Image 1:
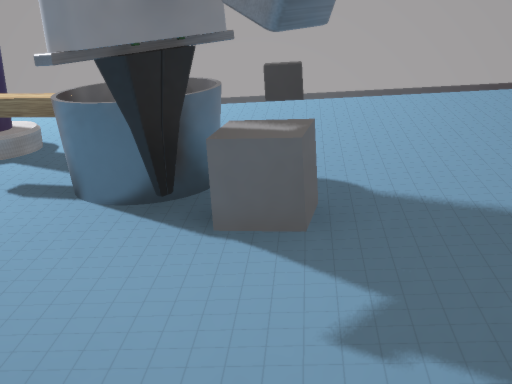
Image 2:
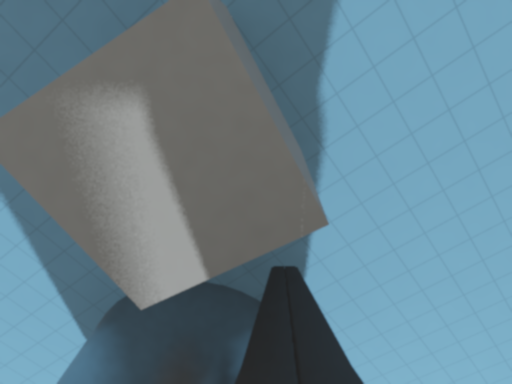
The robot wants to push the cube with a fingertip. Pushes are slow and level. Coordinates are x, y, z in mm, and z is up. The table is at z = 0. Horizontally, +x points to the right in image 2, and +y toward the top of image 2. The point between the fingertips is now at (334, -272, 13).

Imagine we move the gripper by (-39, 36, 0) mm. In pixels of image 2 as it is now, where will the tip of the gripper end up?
(174, 186)

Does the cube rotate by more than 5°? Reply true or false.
true

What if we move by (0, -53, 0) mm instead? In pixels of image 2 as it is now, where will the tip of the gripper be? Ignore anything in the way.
(279, 360)
